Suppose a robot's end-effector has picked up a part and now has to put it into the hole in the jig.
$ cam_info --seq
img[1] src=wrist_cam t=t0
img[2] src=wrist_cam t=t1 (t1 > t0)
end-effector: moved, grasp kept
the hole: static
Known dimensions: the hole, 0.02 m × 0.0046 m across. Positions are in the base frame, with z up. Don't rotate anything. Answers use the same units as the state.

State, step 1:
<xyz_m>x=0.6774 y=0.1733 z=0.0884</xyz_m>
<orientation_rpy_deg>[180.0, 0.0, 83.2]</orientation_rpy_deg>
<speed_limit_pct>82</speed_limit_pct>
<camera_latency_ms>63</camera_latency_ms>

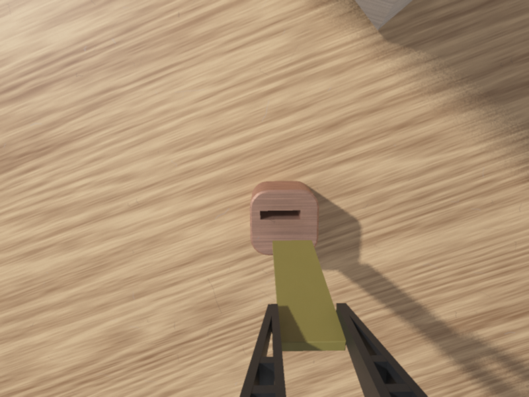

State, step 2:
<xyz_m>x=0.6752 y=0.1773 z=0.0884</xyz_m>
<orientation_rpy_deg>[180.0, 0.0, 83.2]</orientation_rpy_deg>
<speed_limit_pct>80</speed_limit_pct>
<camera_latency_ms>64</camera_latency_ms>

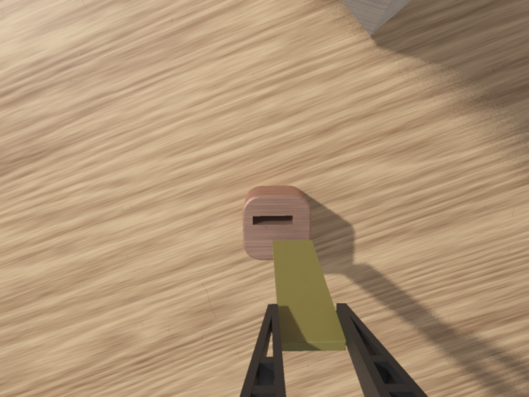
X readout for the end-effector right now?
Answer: 0.6752
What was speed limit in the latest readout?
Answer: 80%
